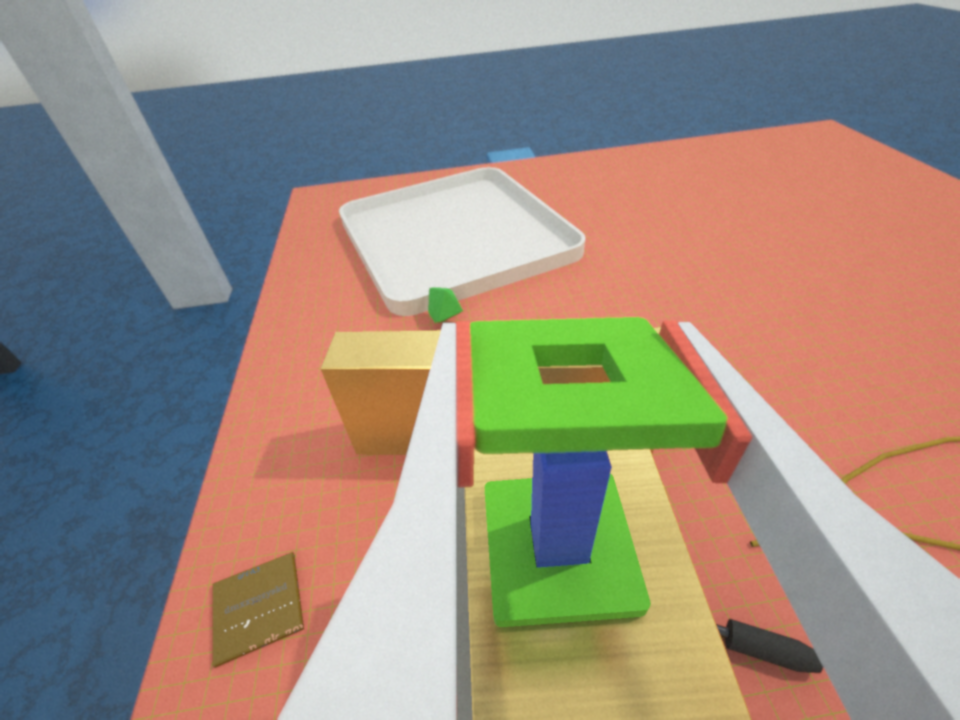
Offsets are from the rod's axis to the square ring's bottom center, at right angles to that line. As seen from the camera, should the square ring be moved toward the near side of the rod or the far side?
near

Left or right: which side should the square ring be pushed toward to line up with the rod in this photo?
right

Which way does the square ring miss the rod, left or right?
left

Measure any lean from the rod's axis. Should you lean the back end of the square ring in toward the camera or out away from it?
toward
